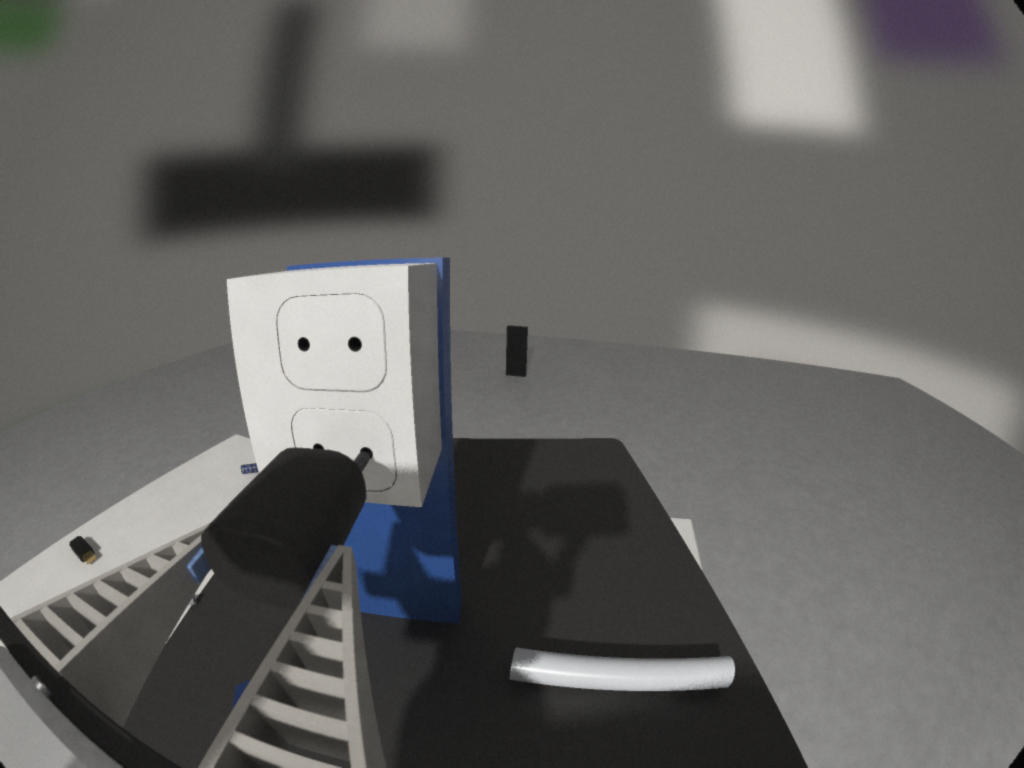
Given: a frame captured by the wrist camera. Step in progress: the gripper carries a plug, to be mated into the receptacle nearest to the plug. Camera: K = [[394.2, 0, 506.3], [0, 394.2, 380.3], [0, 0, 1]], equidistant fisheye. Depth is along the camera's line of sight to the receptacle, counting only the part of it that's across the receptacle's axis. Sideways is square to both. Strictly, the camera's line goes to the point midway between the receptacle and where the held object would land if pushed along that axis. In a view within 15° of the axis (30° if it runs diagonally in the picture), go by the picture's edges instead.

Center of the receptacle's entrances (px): [342, 451]
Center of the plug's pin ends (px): [339, 454]
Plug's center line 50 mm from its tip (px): [274, 544]
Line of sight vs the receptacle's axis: 37°
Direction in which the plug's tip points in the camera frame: [-0.02, -0.29, 0.96]
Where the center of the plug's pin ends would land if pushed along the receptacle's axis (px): [341, 451]
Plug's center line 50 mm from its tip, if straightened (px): [269, 546]
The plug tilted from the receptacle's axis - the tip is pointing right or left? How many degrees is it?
Left, 1°
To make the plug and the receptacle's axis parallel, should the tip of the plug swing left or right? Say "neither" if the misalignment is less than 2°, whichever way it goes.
neither
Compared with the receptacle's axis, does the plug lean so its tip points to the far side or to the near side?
Far side
